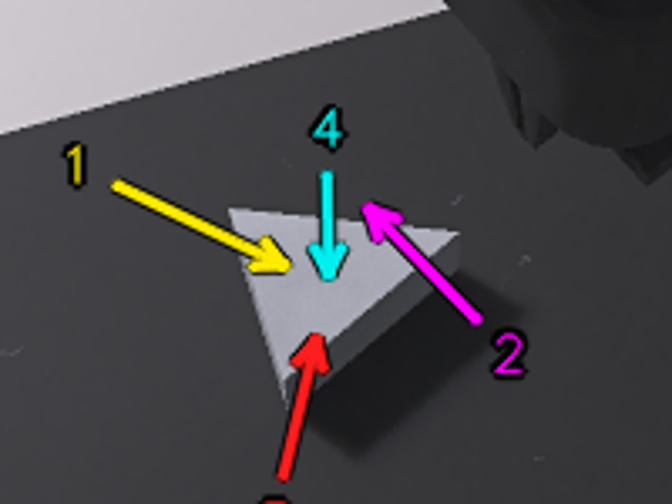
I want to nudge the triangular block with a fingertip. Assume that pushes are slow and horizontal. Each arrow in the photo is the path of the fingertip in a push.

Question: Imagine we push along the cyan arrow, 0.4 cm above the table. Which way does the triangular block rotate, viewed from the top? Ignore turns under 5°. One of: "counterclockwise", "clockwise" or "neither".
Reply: neither

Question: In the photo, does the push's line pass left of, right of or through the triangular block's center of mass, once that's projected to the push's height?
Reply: Through it

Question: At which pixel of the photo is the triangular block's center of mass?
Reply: (326, 290)

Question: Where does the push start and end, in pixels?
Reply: From (326, 175) to (328, 274)
